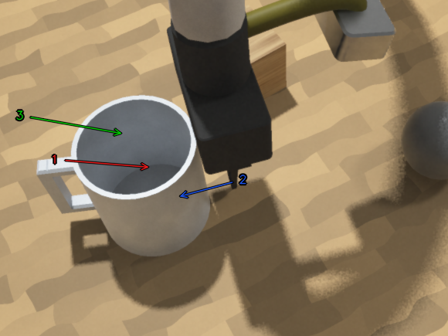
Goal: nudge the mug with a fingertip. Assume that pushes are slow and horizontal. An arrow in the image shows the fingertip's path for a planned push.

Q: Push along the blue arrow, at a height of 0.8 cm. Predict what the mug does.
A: It slides along with almost no turn.
